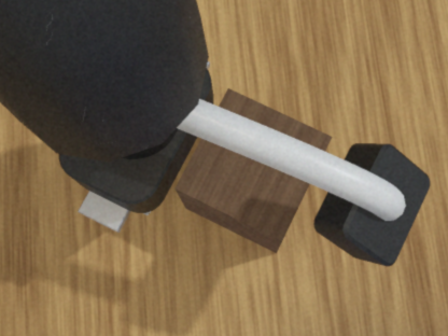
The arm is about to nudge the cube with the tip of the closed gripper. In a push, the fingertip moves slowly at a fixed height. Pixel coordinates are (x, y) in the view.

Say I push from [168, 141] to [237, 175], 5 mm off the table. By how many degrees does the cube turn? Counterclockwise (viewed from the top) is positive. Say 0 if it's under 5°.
0
